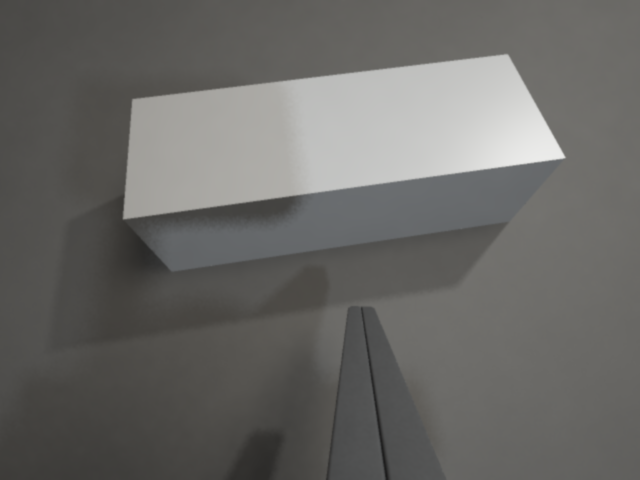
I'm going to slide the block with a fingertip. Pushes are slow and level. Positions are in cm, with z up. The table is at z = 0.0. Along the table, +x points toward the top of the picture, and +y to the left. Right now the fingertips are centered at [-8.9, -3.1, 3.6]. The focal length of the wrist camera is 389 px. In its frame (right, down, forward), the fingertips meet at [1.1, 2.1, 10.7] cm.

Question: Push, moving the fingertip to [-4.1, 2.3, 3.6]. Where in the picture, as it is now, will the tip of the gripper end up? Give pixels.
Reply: [191, 172]

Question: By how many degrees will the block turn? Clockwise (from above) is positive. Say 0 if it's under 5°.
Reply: 14

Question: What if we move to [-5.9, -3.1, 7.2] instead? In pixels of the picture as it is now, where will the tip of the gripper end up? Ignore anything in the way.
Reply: [367, 140]

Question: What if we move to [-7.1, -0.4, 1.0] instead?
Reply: [277, 285]
